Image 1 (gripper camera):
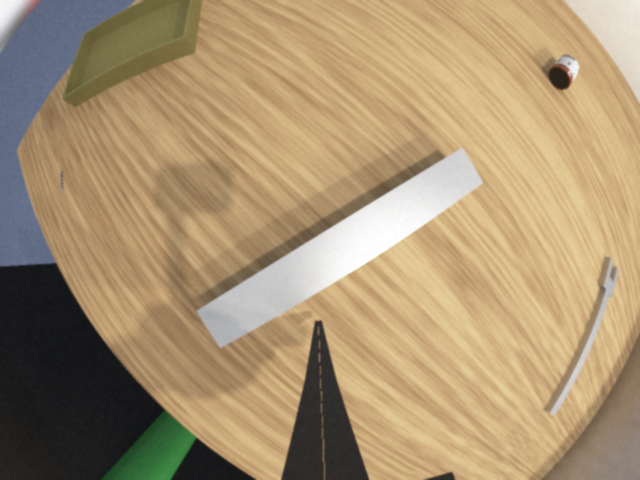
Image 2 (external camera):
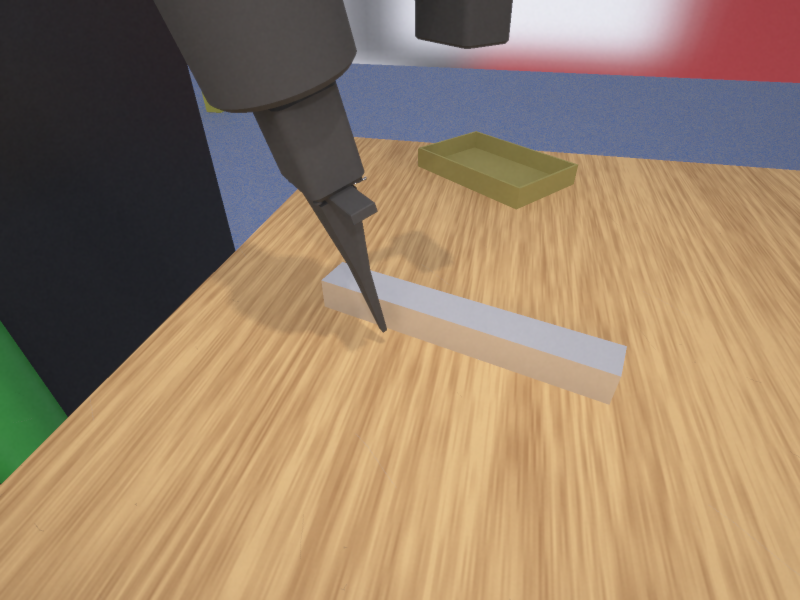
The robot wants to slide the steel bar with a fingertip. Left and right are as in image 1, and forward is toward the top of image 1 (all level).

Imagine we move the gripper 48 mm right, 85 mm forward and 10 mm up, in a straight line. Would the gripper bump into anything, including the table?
Yes.

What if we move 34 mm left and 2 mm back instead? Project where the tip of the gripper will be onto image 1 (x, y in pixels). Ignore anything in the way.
(269, 324)
